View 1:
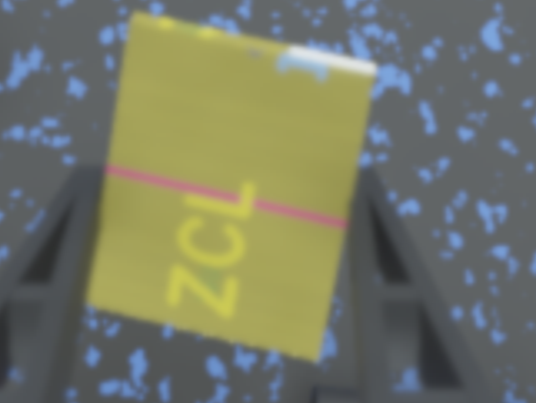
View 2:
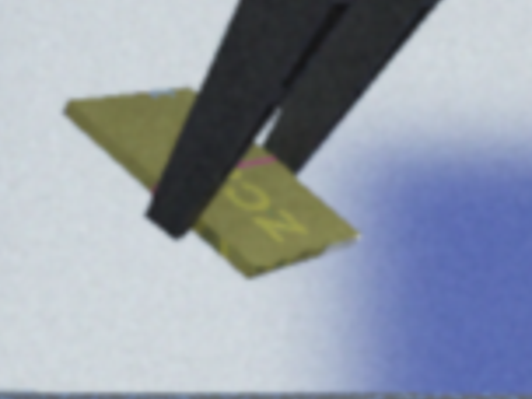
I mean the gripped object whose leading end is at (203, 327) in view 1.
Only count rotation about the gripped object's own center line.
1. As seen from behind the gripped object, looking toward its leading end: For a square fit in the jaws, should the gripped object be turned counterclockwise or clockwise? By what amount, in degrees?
Counterclockwise, 8°
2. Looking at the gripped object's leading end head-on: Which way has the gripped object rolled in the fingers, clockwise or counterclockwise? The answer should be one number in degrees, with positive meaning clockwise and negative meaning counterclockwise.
-8
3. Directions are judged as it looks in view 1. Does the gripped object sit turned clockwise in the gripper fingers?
Yes
